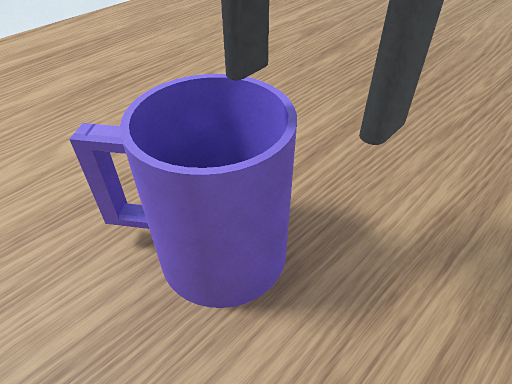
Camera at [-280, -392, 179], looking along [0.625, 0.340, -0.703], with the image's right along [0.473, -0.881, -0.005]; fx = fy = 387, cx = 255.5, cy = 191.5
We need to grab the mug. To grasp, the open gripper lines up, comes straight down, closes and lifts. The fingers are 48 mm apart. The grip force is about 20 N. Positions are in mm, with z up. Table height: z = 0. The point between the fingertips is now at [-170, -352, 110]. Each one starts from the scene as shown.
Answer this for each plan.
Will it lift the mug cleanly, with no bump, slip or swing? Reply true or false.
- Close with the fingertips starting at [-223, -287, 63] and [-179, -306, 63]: true
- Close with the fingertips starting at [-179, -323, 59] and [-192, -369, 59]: true
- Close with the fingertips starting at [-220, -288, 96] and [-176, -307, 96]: false
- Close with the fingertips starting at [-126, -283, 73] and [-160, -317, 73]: true
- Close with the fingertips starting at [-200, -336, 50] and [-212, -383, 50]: false
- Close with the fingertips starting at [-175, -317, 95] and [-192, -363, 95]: false
